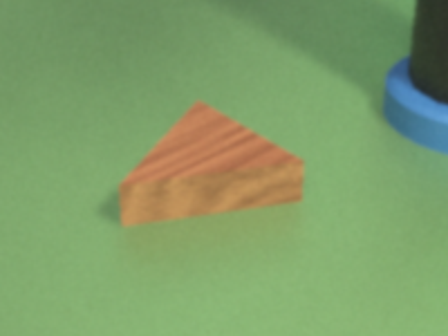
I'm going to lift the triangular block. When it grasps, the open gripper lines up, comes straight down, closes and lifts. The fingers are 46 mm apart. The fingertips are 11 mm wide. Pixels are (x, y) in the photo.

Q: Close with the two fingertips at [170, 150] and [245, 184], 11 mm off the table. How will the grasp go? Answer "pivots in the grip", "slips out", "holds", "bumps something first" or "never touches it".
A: bumps something first
